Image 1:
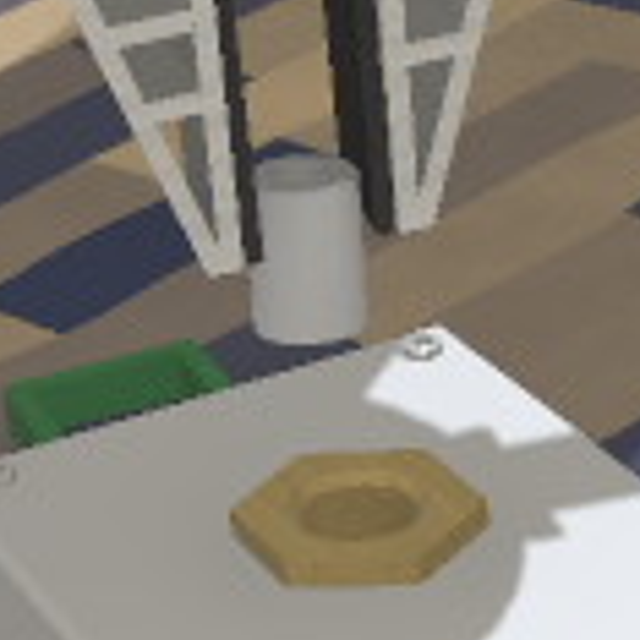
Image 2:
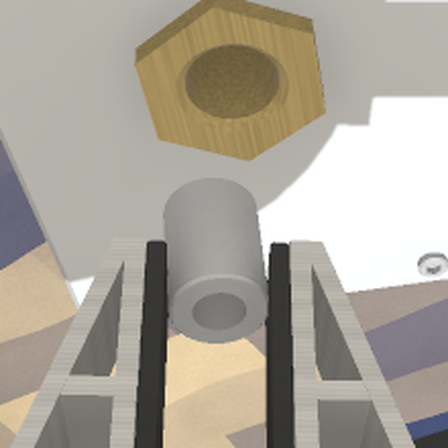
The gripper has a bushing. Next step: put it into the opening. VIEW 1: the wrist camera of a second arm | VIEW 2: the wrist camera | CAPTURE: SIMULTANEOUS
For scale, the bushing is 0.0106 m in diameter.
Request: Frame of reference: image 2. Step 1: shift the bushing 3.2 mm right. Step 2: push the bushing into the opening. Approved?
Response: Not yet. Tilt the bushing's rear end 3 degrees left and 4 degrees farther from the camera, pivoting on its leading end. Then make that move, and guide it straight in.
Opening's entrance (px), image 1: [357, 504]
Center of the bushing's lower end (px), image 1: [309, 323]
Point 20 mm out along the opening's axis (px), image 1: [342, 321]
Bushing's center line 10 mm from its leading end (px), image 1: [303, 224]
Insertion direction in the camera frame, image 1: [0.14, 0.87, 0.47]
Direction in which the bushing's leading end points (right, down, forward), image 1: [0.11, 0.91, 0.40]
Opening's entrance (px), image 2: [232, 89]
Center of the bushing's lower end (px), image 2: [210, 213]
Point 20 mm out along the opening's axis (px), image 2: [238, 207]
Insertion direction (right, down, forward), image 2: [-0.02, -0.78, 0.62]
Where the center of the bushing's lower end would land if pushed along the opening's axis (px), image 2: [206, 91]
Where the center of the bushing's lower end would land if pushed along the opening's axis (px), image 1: [326, 511]
